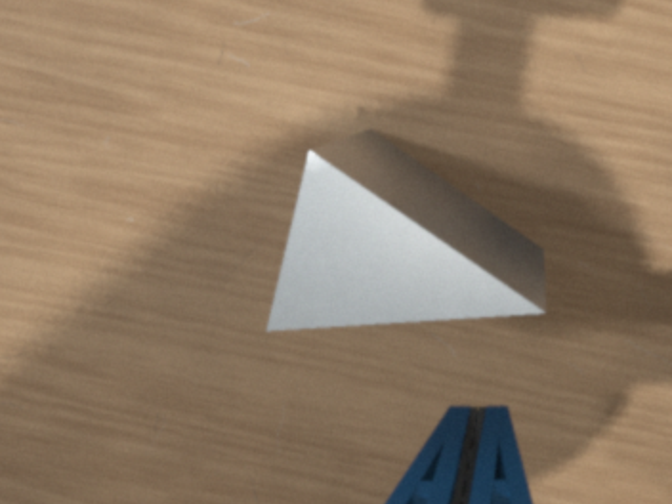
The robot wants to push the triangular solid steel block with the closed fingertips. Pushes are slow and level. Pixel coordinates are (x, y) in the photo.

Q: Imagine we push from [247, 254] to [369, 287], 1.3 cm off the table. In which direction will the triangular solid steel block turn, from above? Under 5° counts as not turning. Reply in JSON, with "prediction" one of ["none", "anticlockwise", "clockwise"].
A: {"prediction": "anticlockwise"}
